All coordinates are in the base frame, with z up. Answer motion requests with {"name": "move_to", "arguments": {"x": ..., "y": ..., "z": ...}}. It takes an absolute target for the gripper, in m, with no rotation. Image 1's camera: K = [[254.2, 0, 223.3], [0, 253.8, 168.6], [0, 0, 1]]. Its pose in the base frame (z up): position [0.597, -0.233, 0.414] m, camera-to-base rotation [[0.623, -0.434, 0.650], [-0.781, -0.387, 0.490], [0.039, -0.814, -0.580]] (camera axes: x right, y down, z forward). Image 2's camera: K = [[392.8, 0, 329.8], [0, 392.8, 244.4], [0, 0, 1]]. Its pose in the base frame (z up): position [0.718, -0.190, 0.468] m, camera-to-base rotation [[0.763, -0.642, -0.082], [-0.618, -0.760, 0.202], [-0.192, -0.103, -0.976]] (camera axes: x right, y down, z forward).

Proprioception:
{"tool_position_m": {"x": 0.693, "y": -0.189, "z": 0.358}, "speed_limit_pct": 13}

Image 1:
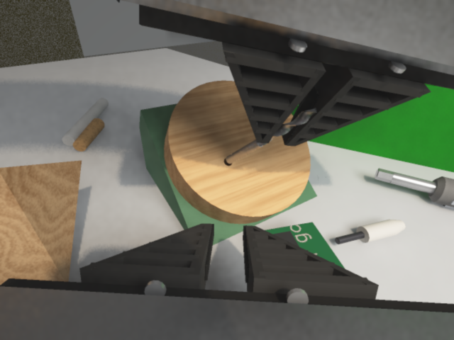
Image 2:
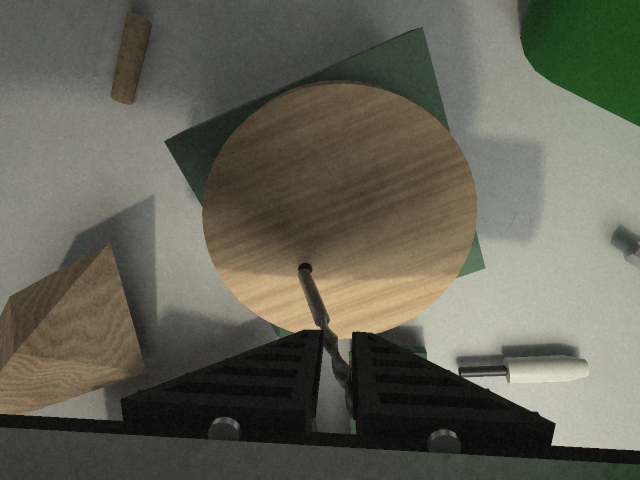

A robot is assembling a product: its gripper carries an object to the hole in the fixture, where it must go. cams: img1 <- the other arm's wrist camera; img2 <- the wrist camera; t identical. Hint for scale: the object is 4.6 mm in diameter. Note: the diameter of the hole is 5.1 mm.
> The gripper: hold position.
{"name": "move_to", "arguments": {"x": 0.693, "y": -0.189, "z": 0.358}}
